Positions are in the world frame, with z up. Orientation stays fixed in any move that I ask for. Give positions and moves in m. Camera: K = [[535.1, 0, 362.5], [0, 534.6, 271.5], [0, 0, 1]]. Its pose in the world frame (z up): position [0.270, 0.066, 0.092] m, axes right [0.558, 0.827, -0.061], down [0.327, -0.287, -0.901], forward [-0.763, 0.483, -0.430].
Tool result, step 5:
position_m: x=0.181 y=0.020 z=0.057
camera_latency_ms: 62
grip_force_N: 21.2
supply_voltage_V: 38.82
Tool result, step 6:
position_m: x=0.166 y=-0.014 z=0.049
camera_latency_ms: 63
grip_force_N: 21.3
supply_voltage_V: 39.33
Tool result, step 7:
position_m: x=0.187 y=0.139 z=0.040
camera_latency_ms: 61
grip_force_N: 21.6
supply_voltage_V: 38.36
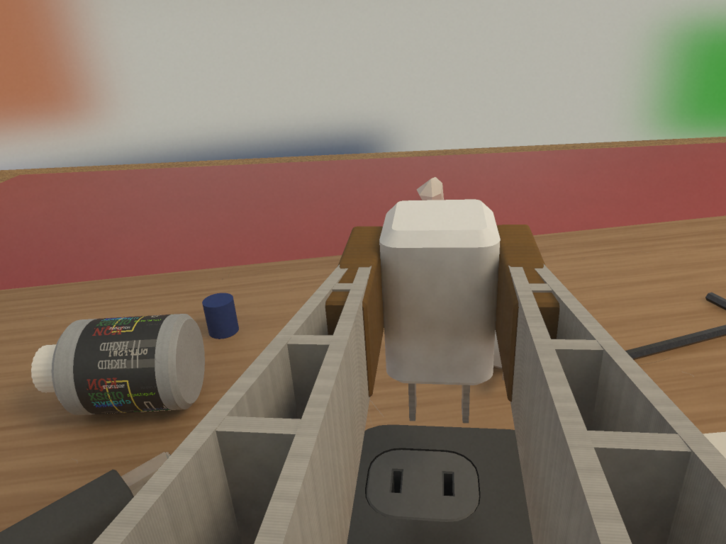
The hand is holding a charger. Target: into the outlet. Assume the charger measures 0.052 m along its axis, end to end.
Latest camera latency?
61 ms

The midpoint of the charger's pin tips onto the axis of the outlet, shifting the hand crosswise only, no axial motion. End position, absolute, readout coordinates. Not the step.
x=0.190 y=0.131 z=0.040
